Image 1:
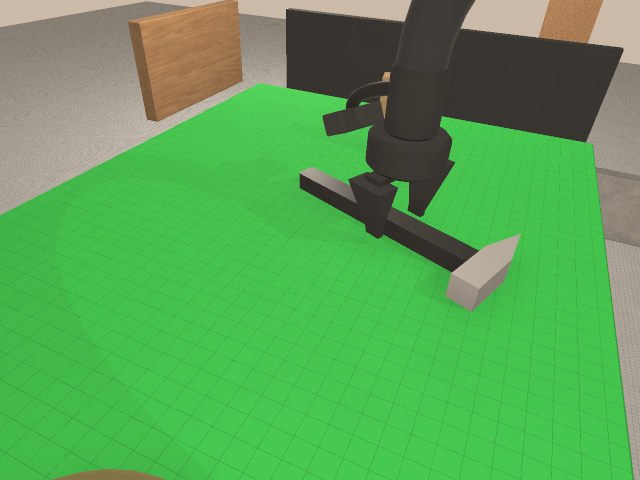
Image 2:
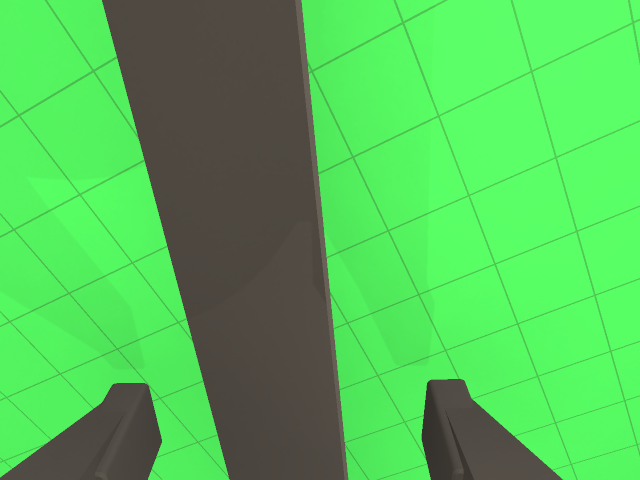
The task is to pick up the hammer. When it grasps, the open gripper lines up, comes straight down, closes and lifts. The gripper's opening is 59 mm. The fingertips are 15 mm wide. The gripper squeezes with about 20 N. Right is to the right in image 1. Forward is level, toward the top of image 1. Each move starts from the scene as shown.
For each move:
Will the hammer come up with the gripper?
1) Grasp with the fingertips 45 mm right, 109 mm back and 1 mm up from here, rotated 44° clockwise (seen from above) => No
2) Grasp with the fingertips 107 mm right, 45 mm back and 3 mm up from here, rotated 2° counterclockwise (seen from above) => No
